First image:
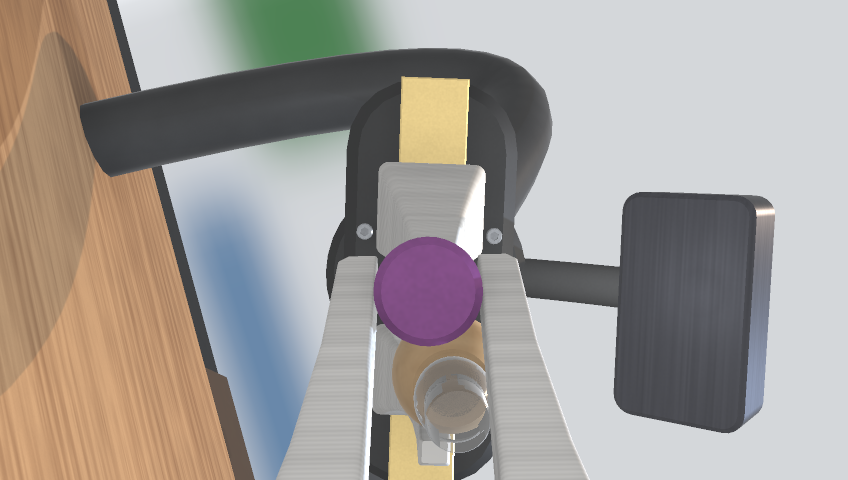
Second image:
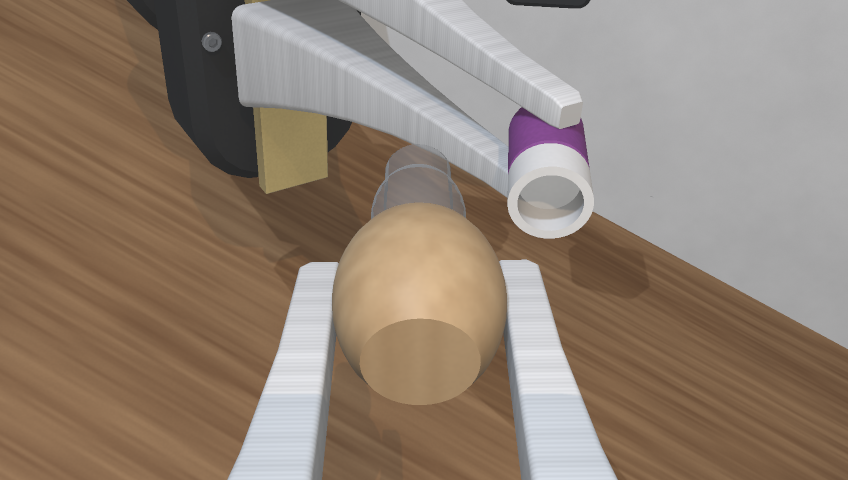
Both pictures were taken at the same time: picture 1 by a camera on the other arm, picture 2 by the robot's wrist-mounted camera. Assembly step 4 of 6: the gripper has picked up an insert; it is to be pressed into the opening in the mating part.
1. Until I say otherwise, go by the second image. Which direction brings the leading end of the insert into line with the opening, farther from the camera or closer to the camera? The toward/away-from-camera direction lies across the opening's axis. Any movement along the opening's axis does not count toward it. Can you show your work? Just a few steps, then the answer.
Tip at (418, 171), opening at (550, 203)
Gap along the axis ≈ 0.7 mm
Pushed straight in, it lands at (418, 168)
Its miss has a component of 28.0 px closer to the camera
Scale that way ≈ 5.61 px/mm
Offset = 28.0 / 5.61 = 5.0 mm
=> Farther
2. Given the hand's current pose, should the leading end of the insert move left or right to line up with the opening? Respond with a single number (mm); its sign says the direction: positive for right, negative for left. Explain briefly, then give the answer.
Tip at (418, 171), opening at (550, 203)
Gap along the axis ≈ 0.7 mm
Pushed straight in, it lands at (418, 168)
Its miss has a component of 133.8 px left
Scale that way ≈ 6.59 px/mm
Offset = 133.8 / 6.59 = 20.3 mm
=> 20.3
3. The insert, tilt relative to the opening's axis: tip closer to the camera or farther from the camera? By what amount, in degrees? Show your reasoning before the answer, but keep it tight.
If it were straight, the insert would be seen about 31° from end-on
It's seen about 32° from end-on
Its rear end leans 32 - 31 = 1° farther from the camera, so its tip points closer to the camera
=> Closer, 1 deg
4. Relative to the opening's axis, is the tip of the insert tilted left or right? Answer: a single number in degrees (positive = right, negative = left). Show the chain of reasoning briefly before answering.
Tip at (418, 171)
30 mm back along its center line: (419, 301)
If it were straight, that would be at (394, 297)
The difference has a component of 24.9 px right
At about 8.22 px/mm, that's 24.9 / 8.22 = 3.0 mm
Its rear end leans asin(3.0 / 30) = 6° that way, so its tip points left
=> -6
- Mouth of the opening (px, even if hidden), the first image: (428, 283)
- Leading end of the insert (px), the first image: (458, 421)
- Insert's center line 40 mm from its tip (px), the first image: (447, 359)
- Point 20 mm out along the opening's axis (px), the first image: (428, 279)
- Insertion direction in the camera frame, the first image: [0.00, -0.01, -1.00]
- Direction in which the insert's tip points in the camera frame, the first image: [0.01, 0.09, -1.00]
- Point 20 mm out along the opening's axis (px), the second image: (555, 285)
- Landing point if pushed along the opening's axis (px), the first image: (458, 422)
